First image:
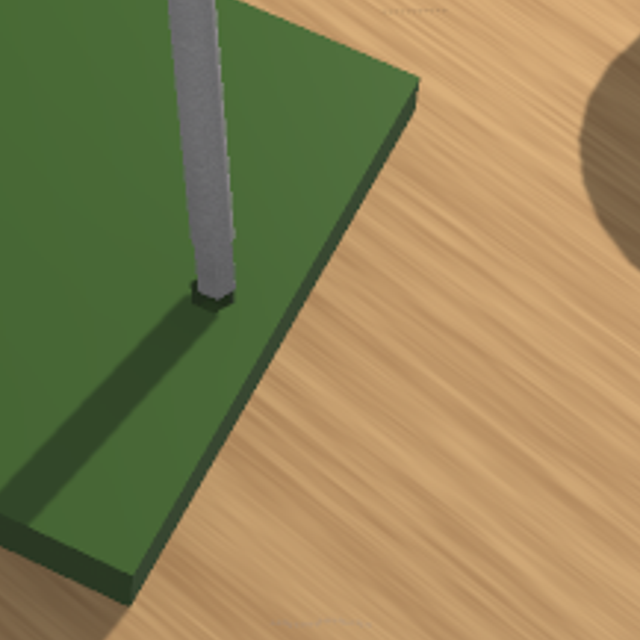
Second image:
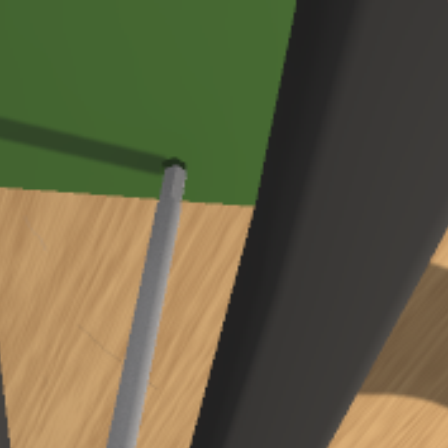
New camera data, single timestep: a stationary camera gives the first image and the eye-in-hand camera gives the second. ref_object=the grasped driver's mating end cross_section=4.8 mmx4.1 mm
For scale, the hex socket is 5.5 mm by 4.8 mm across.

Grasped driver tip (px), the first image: (216, 282)
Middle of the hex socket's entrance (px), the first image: (212, 292)
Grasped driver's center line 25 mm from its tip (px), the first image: (205, 161)
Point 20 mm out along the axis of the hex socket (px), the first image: (223, 189)
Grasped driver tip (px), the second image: (175, 174)
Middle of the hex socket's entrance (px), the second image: (173, 168)
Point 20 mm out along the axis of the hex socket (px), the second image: (168, 243)
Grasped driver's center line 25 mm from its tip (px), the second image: (158, 261)
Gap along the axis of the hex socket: 1.4 mm
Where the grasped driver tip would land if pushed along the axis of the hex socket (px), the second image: (175, 168)
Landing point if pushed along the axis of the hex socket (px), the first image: (215, 289)
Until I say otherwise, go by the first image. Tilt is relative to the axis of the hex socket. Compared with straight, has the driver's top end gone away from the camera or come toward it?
Toward
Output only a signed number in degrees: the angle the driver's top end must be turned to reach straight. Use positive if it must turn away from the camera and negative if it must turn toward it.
3
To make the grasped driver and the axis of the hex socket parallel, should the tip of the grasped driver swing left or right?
Left
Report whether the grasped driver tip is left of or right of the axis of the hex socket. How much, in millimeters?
0.3 mm right
